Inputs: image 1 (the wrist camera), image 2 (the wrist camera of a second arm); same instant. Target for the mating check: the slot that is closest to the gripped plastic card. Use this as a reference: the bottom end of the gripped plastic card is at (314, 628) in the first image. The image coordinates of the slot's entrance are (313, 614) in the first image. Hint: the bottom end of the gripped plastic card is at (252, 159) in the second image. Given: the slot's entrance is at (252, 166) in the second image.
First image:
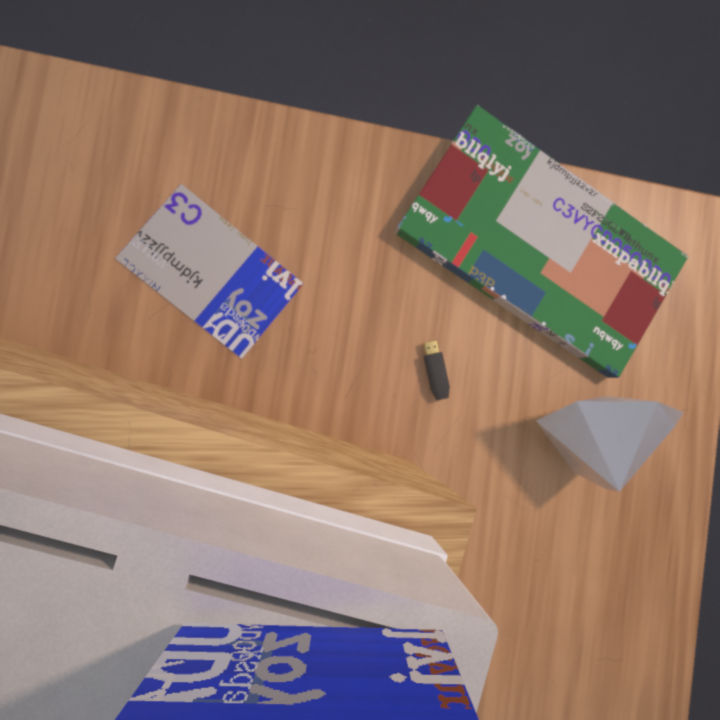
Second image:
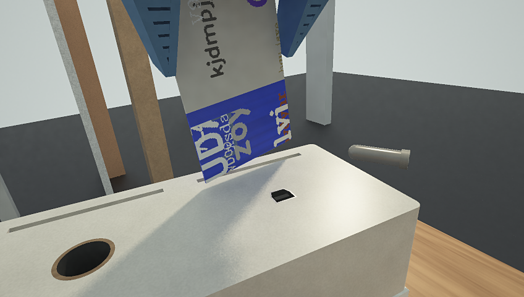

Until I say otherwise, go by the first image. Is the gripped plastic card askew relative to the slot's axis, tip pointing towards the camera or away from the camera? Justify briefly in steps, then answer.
Tip at (314, 628)
20 mm back along its center line: (306, 682)
If it were straight, that would be at (317, 686)
The difference has a component of 4.5 px towards the camera
At about 6.01 px/mm, that's 4.5 / 6.01 = 0.7 mm
Its back end leans asin(0.7 / 20) = 2° that way, so its tip points away from the camera
So: Away

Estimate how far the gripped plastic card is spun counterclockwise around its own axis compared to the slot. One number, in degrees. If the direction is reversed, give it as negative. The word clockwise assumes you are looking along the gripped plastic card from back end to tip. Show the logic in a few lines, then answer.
Across its tip, its midline runs from (191, 624) to (435, 631)
Matched to the slot, that would run from (197, 592) to (430, 663)
So it's rolled about 15° counterclockwise
So: 15

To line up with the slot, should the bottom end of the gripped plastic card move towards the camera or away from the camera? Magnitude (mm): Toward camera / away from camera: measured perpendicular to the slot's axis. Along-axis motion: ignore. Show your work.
The first image: tip at (314, 628), slot at (313, 614)
The second image: tip at (252, 159), slot at (252, 166)
Let g be the gap along the axis, d the offset away from the first image's camera, and s the offset to the right in the first image
s ≈ -0.1 mm
In the first image it looks 2.5 mm out along the axis: 0.42 g + 0.91 d = 2.5
In the second image it looks 3.7 mm out along the axis: 0.89 g - 0.33 d + 0.3 s = 3.7
Solving: g = 4.4 mm, d = 0.7 mm
So: 0.7 mm towards
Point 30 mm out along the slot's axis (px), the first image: (318, 702)
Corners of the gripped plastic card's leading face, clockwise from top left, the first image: (191, 622), (435, 629), (435, 633), (191, 626)
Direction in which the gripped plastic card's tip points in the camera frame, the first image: [-0.03, 0.07, 1.00]
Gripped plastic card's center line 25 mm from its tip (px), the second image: (243, 111)
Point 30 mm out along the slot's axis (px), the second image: (247, 108)
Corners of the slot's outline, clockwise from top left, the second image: (196, 179), (298, 152), (302, 154), (197, 182)
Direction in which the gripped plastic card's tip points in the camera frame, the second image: [0.15, 0.89, 0.43]
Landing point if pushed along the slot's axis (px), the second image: (253, 167)
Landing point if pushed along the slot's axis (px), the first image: (313, 618)
